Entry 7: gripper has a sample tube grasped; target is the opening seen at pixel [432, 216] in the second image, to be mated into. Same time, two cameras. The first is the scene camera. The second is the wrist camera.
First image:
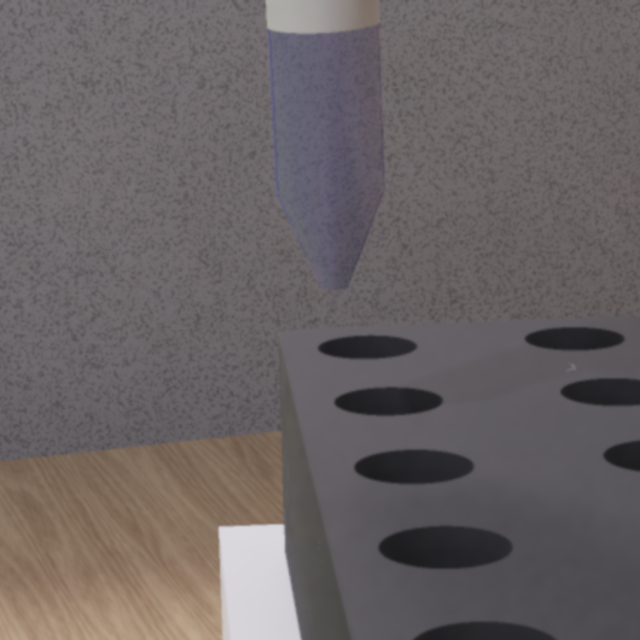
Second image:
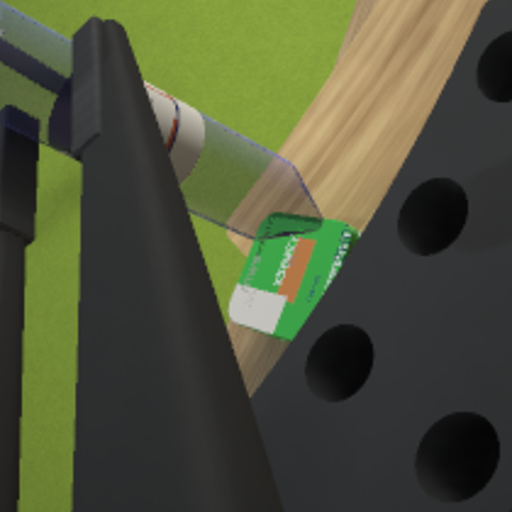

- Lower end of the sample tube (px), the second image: [314, 222]
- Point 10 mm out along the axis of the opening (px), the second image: [410, 201]
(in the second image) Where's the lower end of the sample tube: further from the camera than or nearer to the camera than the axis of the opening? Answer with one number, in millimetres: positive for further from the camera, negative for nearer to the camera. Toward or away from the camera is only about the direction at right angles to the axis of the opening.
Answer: 9.1
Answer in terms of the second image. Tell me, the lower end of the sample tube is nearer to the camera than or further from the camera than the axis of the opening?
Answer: Further
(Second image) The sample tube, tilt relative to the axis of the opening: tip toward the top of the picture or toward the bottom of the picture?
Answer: Up
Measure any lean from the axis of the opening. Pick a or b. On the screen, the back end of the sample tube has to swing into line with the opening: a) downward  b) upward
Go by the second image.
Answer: b
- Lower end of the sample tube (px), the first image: [334, 286]
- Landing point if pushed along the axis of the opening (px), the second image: [370, 253]
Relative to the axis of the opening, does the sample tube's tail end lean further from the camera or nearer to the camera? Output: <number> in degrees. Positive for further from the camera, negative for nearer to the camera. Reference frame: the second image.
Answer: 1
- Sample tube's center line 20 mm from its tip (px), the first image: [329, 161]
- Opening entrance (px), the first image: [388, 401]
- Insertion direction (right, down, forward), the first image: [0.03, 0.96, 0.26]
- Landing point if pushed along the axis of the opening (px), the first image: [337, 426]
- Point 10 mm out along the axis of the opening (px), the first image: [387, 342]
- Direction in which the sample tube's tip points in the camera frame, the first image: [0.06, 0.95, 0.31]
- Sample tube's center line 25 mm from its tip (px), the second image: [233, 182]
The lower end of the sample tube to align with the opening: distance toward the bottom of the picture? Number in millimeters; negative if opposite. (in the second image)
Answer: -14.2
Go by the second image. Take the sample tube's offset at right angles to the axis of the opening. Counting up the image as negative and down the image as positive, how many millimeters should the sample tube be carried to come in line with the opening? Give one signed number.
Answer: -14.2 mm
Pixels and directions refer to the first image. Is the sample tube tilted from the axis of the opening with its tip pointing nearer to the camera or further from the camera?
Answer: Further
